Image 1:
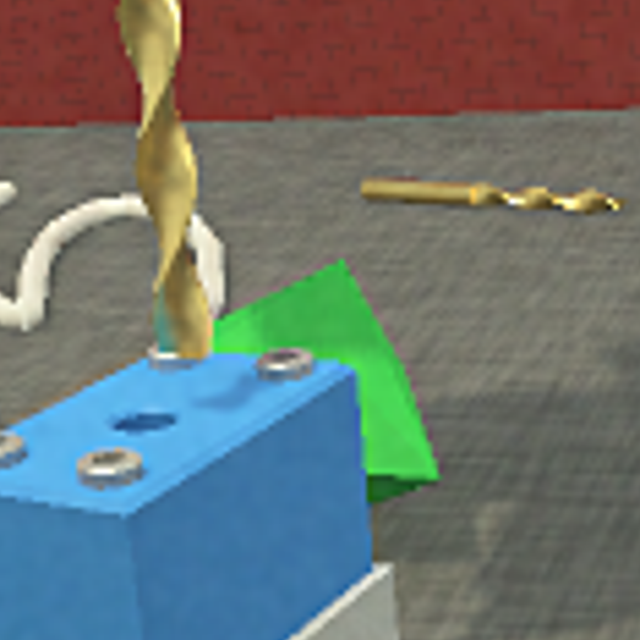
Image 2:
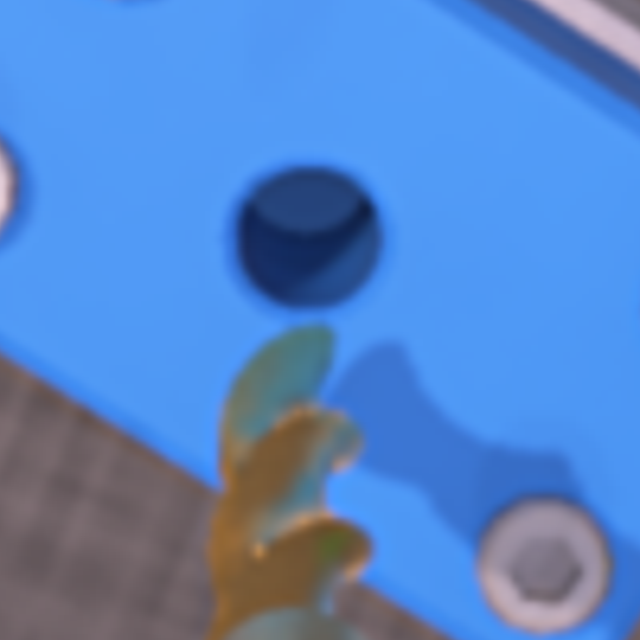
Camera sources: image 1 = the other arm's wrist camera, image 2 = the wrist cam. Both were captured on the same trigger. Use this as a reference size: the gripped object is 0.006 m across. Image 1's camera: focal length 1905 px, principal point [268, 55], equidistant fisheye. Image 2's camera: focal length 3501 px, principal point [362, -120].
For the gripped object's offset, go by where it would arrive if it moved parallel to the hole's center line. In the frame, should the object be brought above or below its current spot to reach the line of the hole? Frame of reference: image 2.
Above

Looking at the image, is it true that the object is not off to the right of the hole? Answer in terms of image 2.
Yes
